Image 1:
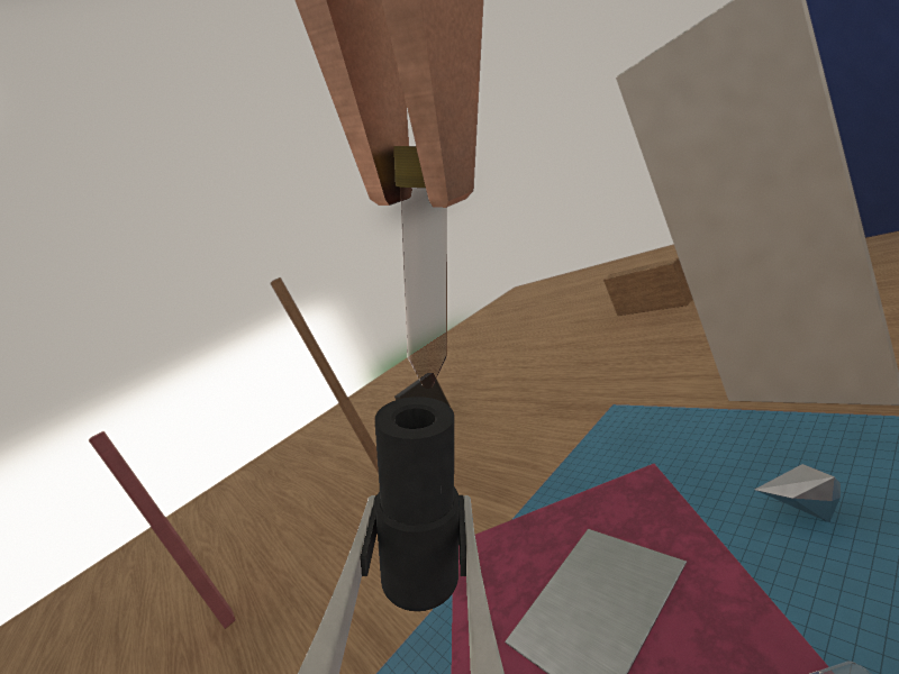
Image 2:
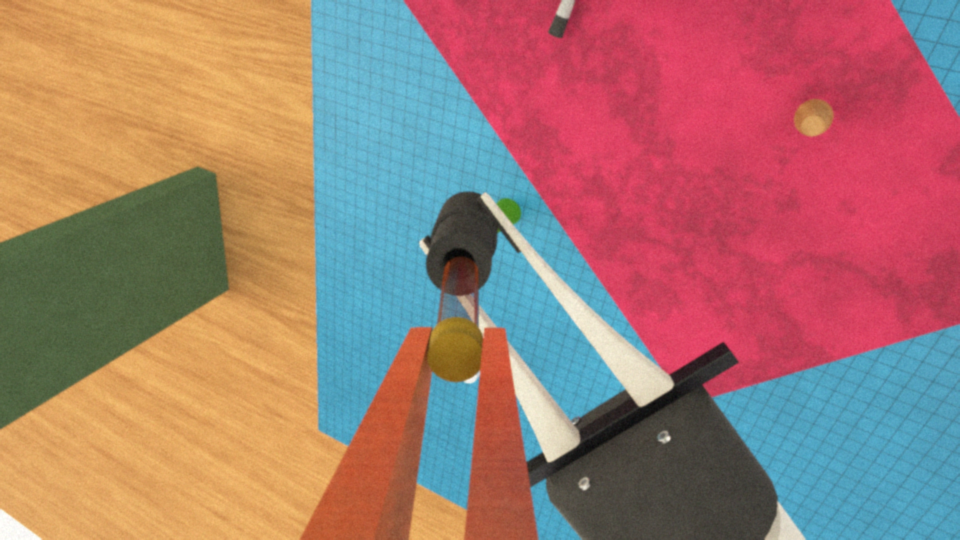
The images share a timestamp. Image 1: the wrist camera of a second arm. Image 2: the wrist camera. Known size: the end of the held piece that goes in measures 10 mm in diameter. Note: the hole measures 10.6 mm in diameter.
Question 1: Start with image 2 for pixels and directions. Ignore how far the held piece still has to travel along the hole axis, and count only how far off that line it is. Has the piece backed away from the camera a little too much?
No
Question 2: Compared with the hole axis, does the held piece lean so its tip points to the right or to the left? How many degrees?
Left, 2.9 degrees
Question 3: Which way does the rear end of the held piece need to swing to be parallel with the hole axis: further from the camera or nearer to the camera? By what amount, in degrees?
Nearer, 2.2 degrees
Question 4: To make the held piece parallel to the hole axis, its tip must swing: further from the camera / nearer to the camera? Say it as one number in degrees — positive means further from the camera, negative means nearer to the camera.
2.2
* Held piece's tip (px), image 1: (427, 386)
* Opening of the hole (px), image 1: (414, 416)
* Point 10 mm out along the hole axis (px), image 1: (413, 381)
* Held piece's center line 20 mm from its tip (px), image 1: (426, 314)
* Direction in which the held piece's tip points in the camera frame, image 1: [0.00, 0.91, 0.41]
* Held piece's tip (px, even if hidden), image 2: (461, 262)
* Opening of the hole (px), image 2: (458, 265)
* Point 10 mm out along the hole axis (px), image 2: (456, 275)
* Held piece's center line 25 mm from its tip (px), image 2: (459, 296)
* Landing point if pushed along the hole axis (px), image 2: (463, 254)
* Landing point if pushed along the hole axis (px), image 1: (428, 412)
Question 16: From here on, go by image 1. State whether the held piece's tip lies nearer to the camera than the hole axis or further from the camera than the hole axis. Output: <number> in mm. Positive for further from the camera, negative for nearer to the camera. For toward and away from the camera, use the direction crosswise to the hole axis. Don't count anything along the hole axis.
1.7
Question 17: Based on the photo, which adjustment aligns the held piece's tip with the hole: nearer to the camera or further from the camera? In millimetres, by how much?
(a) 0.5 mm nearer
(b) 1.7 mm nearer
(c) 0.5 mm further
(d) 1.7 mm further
b
